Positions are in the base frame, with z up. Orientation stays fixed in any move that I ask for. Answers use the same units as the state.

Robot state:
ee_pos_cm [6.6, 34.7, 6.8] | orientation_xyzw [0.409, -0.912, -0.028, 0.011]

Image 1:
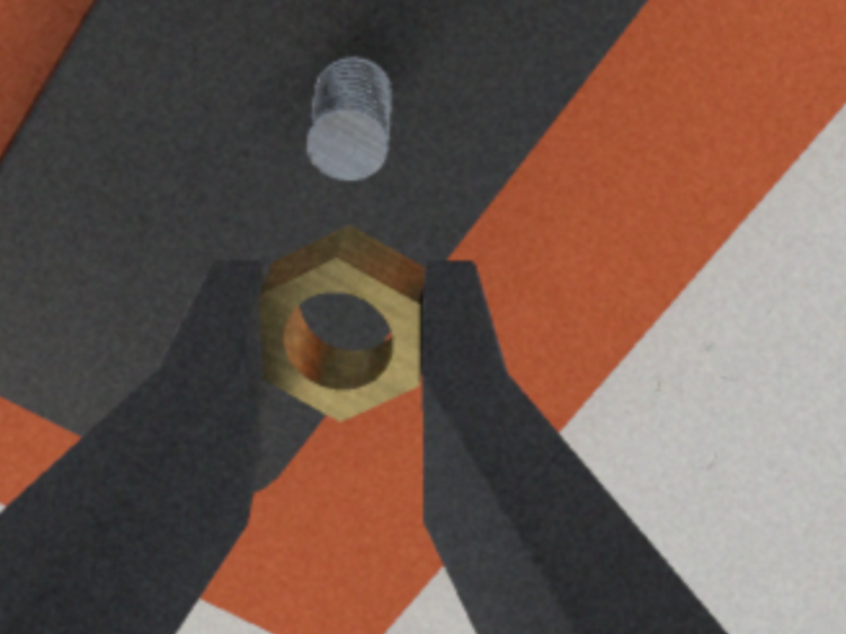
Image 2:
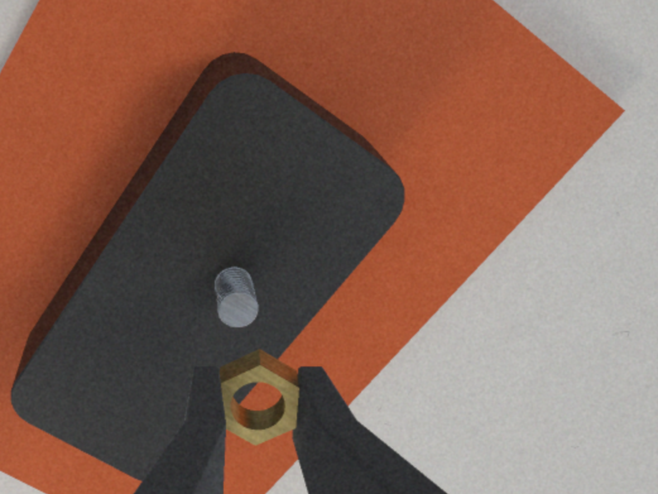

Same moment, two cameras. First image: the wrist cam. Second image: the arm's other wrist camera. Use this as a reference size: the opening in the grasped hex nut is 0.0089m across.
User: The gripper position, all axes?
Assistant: [6.6, 34.7, 6.8]
